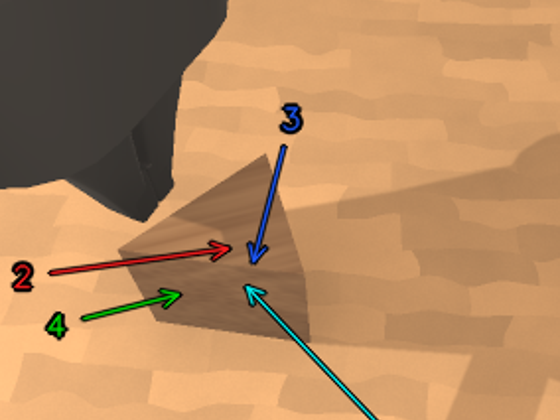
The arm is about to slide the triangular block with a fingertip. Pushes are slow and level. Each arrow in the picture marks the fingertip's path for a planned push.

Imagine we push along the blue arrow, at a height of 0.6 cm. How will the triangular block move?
It slides, and turns clockwise by about 40° (seen from above).
